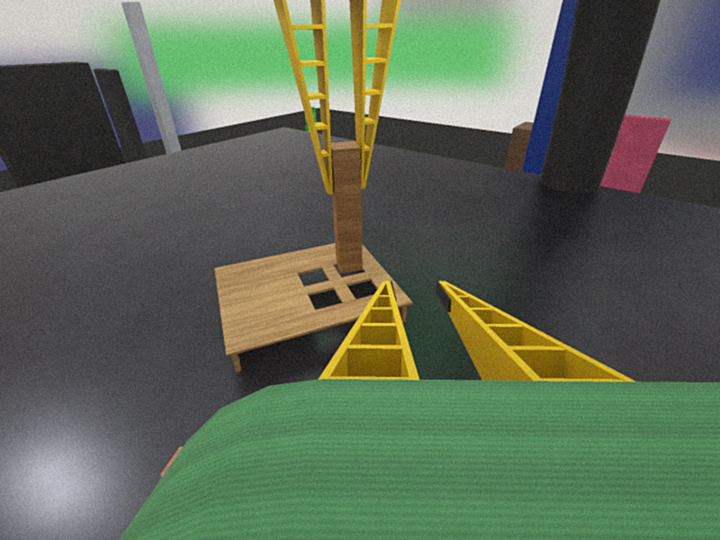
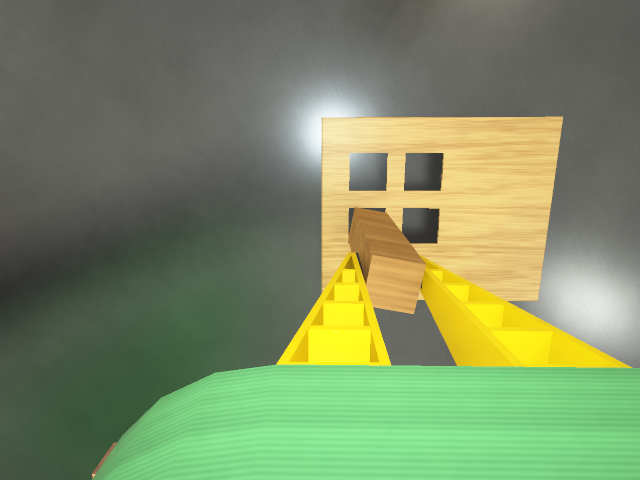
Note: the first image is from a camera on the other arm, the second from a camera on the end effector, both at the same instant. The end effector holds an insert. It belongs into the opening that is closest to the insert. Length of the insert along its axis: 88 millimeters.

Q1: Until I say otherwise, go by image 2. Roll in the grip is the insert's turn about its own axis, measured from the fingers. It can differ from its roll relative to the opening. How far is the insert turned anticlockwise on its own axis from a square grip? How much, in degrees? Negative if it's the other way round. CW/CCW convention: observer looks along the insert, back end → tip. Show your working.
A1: Across its tip, its midline runs from [351, 222] to [383, 228]
Square in the fingers, that would run from [351, 225] to [383, 225]
So it's rolled about 10° clockwise
=> -10

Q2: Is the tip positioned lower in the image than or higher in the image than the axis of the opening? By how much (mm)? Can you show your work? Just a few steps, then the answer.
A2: Tip at [367, 225], opening at [366, 226]
Gap along the axis ≈ 3.0 mm
Pushed straight in, it lands at [367, 224]
Its miss has a component of 1.5 px toward the top of the picture
Scale that way ≈ 1.85 px/mm
Offset = 1.5 / 1.85 = 0.8 mm
=> higher, 0.8 mm

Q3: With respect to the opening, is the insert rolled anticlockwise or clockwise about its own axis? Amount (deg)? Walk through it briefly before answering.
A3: Across its tip, its midline runs from [351, 222] to [383, 228]
Matched to the opening, that would run from [351, 225] to [383, 225]
So it's rolled about 10° clockwise
=> clockwise, 10 deg

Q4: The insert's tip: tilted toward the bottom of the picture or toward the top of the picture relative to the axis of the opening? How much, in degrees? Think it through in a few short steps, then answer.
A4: Tip at [367, 225]
50 mm back along its center line: [378, 251]
If it were straight, that would be at [377, 251]
The difference has a component of 0.0 px toward the top of the picture
At about 2.38 px/mm, that's 0.0 / 2.38 = 0.0 mm
Its back end leans asin(0.0 / 50) = 0° that way
=> 0 deg
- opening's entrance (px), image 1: [349, 268]
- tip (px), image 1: [349, 265]
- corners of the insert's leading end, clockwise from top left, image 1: [336, 261], [357, 258], [362, 269], [340, 273]
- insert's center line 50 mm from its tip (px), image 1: [346, 203]
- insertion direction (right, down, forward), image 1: [0.01, 0.84, 0.55]
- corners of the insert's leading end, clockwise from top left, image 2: [354, 207], [386, 212], [380, 243], [348, 238]
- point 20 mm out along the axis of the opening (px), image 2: [370, 234]
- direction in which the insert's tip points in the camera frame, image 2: [0.02, -0.24, 0.97]
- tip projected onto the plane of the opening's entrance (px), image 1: [349, 268]
